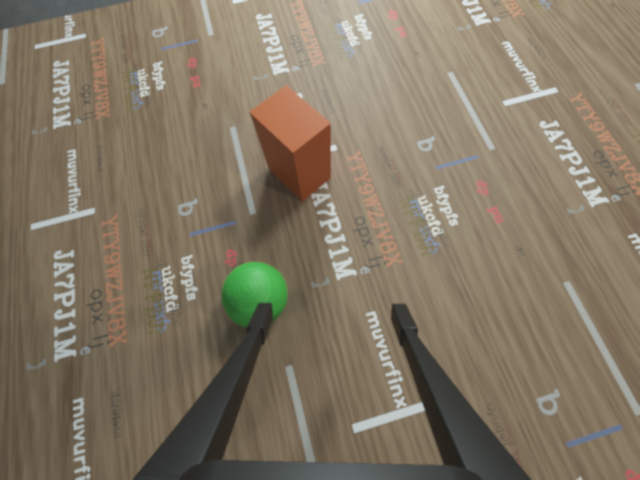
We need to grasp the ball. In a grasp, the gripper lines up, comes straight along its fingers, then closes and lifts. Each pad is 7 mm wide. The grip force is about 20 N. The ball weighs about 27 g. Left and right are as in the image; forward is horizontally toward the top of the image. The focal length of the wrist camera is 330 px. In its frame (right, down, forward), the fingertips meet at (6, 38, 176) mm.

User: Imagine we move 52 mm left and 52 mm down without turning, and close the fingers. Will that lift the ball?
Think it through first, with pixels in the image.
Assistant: Open fingertips: (211, 322) and (302, 322)
Their height above the table: 13 mm
Way in: clear.
The fingers overlap it by 12 mm from their tips.
They meet a corner or a slope.
That's too steep for friction to hold.
Answer: No.
